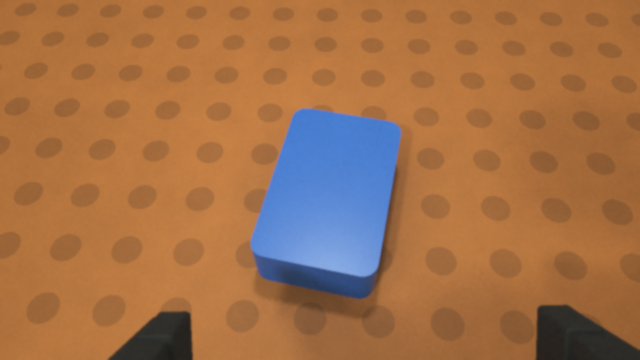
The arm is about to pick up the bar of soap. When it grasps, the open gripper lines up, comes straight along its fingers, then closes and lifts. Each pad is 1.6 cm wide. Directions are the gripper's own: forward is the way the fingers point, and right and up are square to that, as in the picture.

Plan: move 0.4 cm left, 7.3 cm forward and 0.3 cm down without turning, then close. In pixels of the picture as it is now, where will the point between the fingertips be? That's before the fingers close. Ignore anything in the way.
(338, 274)

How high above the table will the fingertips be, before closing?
1.3 cm

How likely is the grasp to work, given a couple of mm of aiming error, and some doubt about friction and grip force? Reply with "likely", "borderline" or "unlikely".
unlikely
